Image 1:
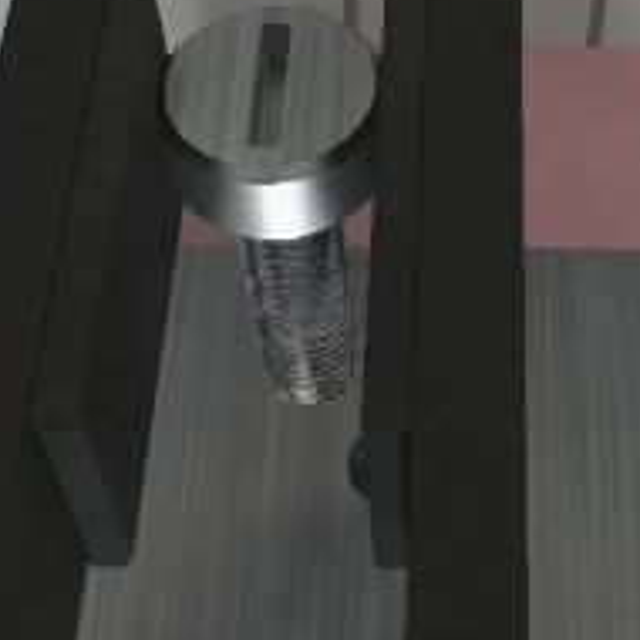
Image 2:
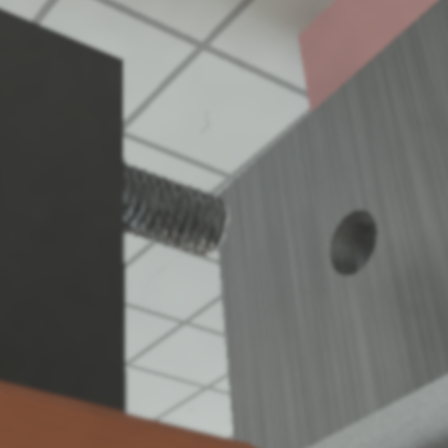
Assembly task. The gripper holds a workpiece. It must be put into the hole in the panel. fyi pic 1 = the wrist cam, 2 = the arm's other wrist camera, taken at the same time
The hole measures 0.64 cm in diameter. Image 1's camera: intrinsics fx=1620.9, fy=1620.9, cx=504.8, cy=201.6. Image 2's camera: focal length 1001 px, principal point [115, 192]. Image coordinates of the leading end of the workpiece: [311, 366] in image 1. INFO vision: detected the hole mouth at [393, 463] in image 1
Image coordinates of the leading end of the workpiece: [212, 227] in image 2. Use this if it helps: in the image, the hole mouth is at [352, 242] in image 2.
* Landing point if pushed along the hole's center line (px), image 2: [319, 264]
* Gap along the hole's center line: 12.6 mm
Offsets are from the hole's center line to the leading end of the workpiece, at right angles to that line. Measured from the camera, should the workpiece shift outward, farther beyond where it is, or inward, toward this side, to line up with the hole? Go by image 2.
Inward
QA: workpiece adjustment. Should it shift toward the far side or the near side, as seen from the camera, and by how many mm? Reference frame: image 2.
Near side, 3.6 mm
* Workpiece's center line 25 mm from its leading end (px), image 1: [274, 109]
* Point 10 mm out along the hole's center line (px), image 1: [388, 390]
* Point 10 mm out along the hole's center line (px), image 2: [266, 211]
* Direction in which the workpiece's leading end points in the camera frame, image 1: [-0.02, 0.59, 0.81]
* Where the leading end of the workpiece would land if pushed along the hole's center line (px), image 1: [325, 460]
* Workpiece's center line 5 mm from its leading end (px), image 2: [166, 211]
